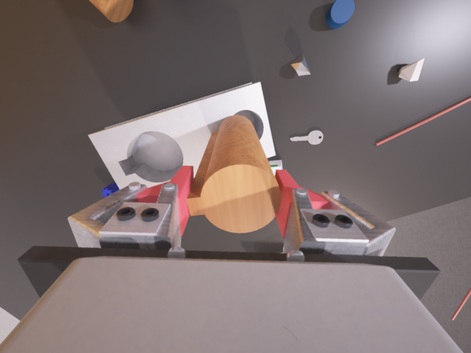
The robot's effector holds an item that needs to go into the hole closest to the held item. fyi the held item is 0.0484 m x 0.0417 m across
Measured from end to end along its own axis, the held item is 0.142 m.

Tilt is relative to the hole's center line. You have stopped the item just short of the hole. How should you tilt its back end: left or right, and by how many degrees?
Right, 8°

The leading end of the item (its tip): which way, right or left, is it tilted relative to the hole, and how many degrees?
Right, 8°

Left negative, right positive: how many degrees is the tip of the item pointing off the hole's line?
8°

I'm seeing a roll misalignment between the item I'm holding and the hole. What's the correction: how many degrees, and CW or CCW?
9° CCW

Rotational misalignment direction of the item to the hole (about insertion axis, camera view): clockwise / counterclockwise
clockwise

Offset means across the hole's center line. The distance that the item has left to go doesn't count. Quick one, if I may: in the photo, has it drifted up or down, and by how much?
Down, 3.8 mm

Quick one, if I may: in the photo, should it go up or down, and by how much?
Up, 3.8 mm

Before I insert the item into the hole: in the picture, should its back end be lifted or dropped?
Lifted

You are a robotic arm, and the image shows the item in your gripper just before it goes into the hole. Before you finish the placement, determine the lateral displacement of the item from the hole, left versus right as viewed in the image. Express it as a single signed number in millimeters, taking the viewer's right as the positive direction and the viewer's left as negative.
-11.5 mm

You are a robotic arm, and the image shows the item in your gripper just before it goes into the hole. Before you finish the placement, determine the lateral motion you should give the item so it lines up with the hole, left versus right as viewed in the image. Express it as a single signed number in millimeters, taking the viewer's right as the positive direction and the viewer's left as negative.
+11.5 mm

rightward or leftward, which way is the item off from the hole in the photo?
leftward
